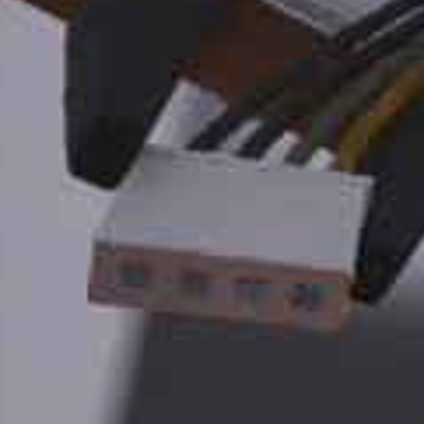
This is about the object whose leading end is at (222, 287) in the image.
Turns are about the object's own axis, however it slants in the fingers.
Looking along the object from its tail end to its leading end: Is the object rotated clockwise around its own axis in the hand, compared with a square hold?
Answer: Yes
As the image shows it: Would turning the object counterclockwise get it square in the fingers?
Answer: No
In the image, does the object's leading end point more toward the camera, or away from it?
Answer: Toward
